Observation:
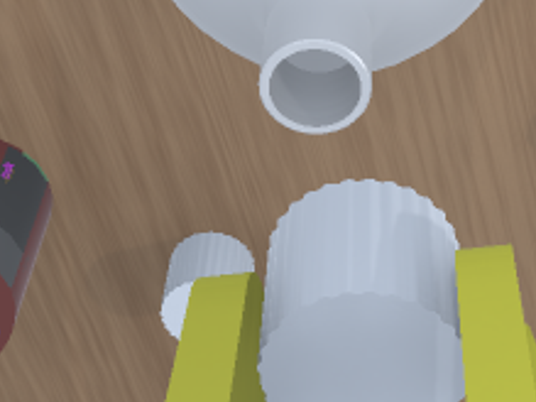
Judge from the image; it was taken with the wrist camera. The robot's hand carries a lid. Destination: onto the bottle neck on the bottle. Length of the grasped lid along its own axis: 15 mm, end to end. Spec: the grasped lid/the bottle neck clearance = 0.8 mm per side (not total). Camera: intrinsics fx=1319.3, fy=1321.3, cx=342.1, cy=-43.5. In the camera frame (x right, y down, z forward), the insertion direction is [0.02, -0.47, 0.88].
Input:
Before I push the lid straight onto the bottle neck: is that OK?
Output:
Not yet. Move the lid 5.3 mm left and 6.9 mm closer to the camera. Then slide it straight on.
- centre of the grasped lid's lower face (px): [363, 255]
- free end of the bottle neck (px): [315, 88]
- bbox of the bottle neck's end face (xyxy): [258, 40, 371, 134]
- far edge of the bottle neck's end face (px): [314, 135]
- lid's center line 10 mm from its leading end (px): [363, 331]
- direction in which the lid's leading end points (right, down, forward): [0.01, -0.47, 0.88]
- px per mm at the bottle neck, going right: 9.7
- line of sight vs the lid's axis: 40°
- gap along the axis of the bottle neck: 17.5 mm
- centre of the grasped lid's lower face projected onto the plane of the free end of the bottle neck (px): [364, 145]
